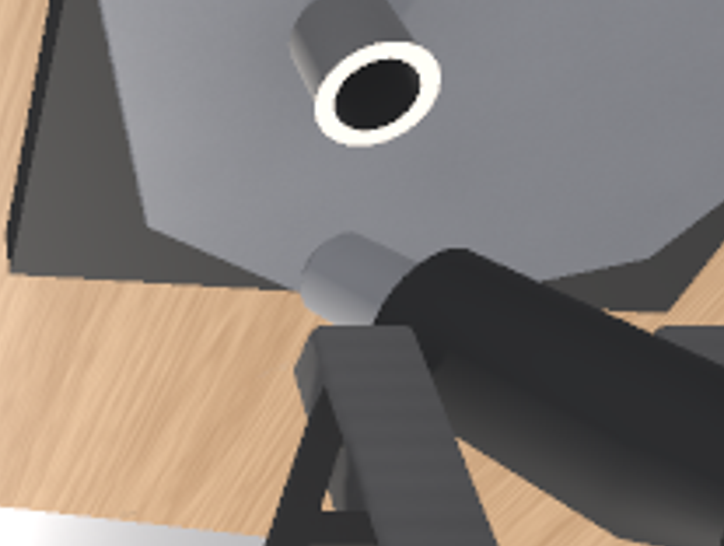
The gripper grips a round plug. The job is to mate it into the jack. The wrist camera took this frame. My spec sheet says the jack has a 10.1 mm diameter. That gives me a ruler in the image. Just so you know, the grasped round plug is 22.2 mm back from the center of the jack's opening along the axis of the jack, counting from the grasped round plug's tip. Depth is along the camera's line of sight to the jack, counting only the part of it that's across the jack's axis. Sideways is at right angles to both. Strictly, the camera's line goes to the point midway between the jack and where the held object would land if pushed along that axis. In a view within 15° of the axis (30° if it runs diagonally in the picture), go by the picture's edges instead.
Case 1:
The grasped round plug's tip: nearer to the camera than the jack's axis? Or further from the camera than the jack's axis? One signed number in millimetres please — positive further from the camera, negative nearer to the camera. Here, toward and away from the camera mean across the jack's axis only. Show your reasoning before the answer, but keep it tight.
Leading end at (325, 267), jack at (376, 95)
Gap along the axis ≈ 22.2 mm
Pushed straight in, it lands at (276, 152)
Its miss has a component of 6.7 px further from the camera
Scale that way ≈ 6.26 px/mm
Offset = 6.7 / 6.26 = 1.1 mm
Answer: 1.1

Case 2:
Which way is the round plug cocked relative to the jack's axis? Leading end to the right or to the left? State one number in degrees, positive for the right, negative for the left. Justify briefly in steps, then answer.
Leading end at (325, 267)
30 mm back along its center line: (571, 400)
If it were straight, that would be at (417, 482)
The difference has a component of 176.0 px to the right
At about 12.1 px/mm, that's 176.0 / 12.1 = 14.5 mm
Its tail end leans asin(14.5 / 30) = 29° that way, so its leading end points to the left
Answer: -29

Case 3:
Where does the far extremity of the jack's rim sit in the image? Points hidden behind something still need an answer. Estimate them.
(389, 124)

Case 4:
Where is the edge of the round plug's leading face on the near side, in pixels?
(316, 249)

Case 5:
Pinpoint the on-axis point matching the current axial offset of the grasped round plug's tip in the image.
(442, 208)

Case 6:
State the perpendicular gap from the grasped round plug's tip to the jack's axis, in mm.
13.1 mm
